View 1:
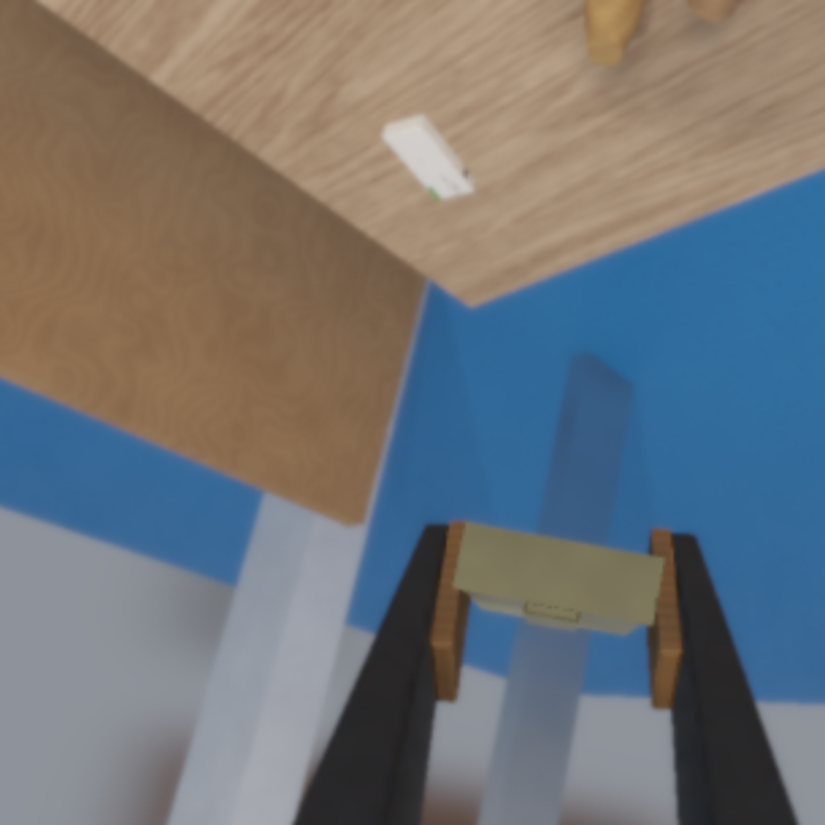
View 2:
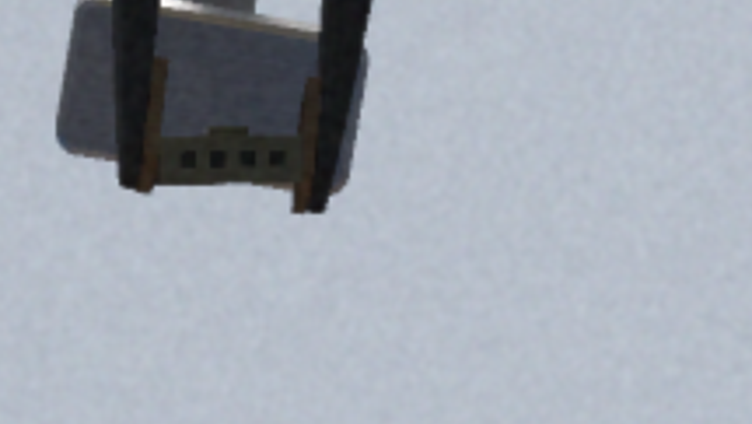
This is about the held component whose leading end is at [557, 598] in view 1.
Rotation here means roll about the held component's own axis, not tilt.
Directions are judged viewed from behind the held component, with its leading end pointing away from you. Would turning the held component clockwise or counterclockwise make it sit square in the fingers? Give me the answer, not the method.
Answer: Counterclockwise
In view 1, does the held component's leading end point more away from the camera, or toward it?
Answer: Away
